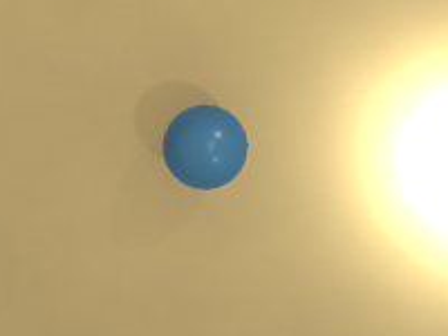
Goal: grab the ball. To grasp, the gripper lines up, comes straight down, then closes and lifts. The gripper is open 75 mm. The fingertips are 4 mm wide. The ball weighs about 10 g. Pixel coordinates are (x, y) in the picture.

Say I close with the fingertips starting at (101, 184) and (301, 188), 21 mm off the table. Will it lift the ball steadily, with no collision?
No.
